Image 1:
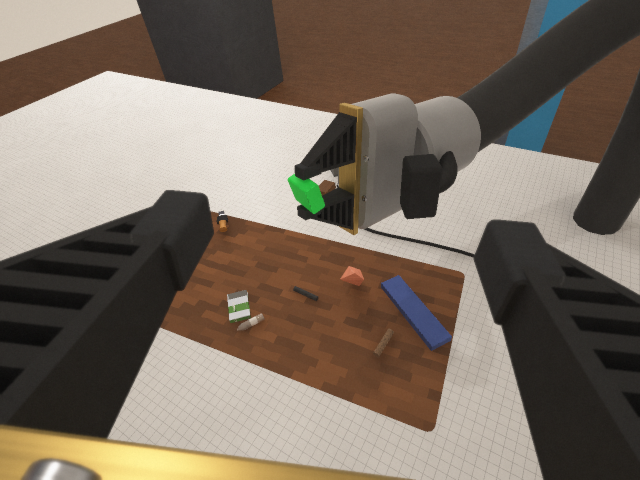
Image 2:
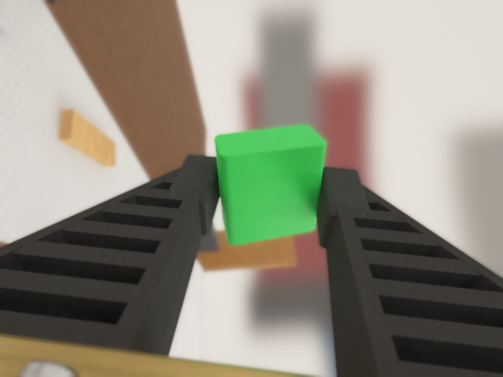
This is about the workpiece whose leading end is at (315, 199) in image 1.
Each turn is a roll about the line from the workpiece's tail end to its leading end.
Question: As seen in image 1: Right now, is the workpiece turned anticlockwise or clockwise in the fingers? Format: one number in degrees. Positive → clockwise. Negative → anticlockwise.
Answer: -19.1
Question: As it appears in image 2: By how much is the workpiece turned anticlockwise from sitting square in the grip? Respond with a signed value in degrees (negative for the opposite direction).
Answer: +19.1
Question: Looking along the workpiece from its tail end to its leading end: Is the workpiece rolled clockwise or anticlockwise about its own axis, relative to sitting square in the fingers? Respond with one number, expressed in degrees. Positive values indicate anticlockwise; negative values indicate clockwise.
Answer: -19.1
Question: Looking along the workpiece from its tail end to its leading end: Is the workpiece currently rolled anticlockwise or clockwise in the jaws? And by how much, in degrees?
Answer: clockwise, 19.1°
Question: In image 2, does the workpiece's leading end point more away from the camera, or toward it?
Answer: toward
